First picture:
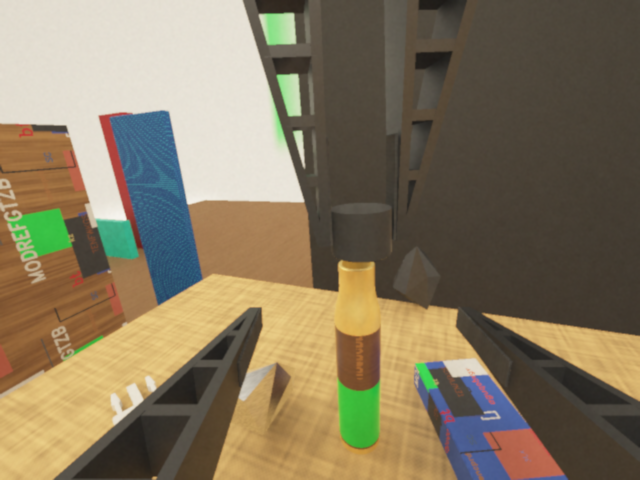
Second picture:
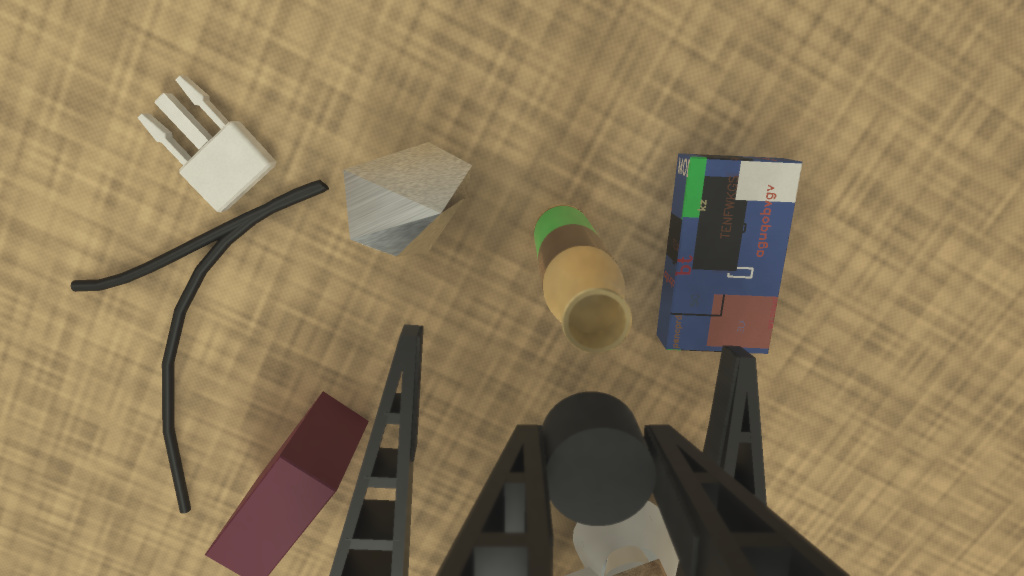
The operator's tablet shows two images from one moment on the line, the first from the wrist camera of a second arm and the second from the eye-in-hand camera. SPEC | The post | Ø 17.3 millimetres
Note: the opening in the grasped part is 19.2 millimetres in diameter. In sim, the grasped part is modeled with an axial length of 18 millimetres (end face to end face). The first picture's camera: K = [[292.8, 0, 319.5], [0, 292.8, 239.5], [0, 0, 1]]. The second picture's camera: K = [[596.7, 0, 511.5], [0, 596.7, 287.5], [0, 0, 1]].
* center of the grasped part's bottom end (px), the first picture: [361, 252]
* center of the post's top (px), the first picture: [356, 263]
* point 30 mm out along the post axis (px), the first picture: [355, 201]
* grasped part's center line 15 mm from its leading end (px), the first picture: [360, 214]
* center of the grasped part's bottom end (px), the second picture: [589, 435]
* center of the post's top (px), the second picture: [597, 321]
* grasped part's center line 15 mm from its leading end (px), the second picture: [598, 471]
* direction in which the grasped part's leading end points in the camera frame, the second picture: [0.00, -0.26, 0.97]
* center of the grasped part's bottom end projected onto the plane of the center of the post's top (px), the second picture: [582, 406]
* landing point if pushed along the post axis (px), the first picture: [361, 285]
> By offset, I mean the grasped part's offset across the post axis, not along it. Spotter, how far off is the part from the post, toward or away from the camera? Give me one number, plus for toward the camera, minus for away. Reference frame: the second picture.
-21.2 mm
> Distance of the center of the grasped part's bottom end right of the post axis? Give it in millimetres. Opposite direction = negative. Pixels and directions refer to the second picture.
-9.5
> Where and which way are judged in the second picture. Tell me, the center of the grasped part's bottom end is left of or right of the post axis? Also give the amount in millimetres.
left, 9.5 mm
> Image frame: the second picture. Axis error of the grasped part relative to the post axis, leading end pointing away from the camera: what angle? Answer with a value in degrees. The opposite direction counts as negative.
2
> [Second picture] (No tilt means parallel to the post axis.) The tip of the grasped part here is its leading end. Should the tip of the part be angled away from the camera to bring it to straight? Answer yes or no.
no
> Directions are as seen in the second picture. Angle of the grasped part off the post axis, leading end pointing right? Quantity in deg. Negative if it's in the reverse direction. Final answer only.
-1
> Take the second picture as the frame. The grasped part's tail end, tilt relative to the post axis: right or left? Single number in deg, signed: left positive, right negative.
-1
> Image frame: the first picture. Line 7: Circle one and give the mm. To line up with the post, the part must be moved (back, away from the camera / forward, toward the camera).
Back, away from the camera, 23.1 mm
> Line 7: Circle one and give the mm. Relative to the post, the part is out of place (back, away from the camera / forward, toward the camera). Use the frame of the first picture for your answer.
Forward, toward the camera, 23.1 mm
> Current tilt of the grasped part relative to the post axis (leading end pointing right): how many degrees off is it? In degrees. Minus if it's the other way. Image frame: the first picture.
0
